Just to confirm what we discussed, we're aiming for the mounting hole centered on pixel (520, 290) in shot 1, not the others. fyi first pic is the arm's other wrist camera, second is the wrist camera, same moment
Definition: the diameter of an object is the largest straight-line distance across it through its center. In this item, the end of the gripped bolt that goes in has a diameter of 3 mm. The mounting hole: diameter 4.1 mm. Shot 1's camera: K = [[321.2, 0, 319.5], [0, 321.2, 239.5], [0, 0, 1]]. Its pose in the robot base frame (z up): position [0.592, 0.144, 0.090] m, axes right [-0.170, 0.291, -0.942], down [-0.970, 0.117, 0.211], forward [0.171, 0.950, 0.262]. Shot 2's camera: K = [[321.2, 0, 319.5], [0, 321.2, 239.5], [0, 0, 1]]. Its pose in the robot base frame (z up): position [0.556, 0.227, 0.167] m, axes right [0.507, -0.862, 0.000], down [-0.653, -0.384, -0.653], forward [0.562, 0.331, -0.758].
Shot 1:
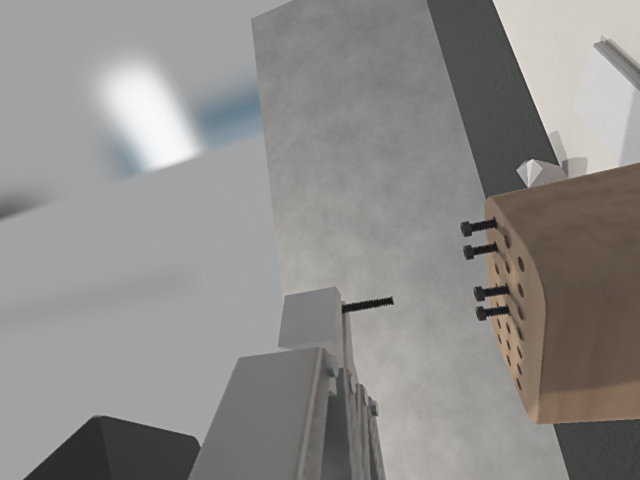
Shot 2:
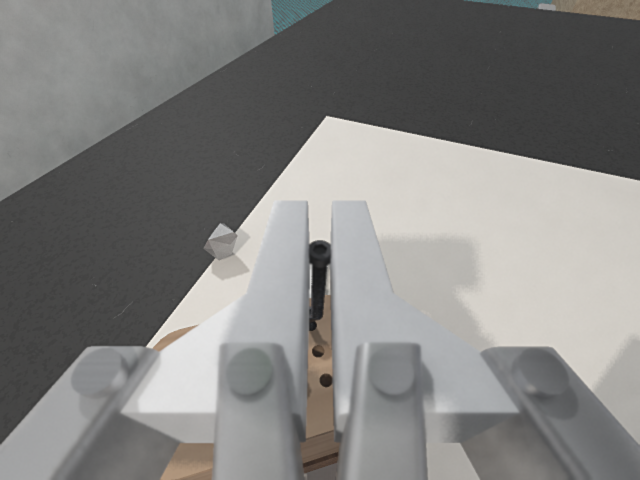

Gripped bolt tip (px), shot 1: (393, 300)
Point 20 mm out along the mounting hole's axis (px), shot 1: (441, 302)
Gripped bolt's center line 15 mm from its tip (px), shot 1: (345, 308)
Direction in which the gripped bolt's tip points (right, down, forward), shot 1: [0.95, -0.22, -0.22]
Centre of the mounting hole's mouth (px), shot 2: (326, 380)
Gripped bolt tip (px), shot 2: (317, 314)
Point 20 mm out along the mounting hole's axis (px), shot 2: (327, 355)
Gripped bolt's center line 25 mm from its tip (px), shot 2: (320, 250)
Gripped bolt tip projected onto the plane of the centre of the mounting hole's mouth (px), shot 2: (317, 365)
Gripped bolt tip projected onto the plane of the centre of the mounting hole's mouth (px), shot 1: (513, 280)
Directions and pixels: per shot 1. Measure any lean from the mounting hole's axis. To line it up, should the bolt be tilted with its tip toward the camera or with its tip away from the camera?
Tilt it 2° with its tip toward the camera.
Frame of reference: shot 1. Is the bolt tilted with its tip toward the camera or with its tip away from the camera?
It's tilted 2° with its tip away from the camera.
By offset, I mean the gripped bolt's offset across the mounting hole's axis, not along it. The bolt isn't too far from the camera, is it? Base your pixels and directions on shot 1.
Yes, it is.
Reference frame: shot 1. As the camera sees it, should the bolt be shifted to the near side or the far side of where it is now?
the near side
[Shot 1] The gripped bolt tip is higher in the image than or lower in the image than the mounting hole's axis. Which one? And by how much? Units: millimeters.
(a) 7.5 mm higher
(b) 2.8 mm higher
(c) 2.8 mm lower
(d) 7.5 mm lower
b
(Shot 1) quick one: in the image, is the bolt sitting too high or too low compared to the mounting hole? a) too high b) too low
a
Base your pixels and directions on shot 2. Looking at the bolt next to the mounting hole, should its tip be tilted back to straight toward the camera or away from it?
Its tip should be tilted back toward the camera.
